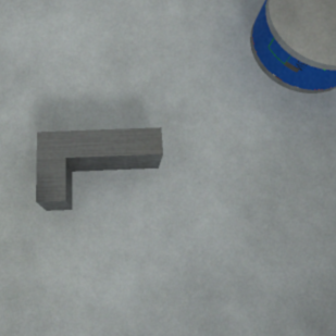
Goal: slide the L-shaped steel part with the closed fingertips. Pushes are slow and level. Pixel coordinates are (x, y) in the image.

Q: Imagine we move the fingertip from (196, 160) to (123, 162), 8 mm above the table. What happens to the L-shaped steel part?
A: It slides along with almost no turn.
